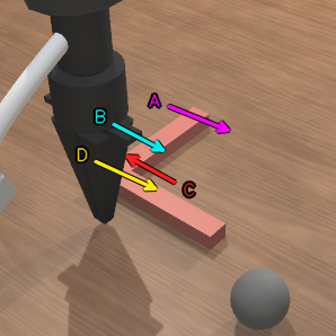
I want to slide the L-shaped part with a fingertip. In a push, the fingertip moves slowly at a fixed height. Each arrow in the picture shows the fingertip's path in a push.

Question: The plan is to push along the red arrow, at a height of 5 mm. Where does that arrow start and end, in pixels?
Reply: From (174, 182) to (127, 156)

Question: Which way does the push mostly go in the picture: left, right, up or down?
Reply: left

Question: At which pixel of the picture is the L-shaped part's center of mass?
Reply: (162, 174)

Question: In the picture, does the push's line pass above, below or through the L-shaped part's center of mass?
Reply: Through it

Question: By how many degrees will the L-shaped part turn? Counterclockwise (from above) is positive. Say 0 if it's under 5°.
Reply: 0
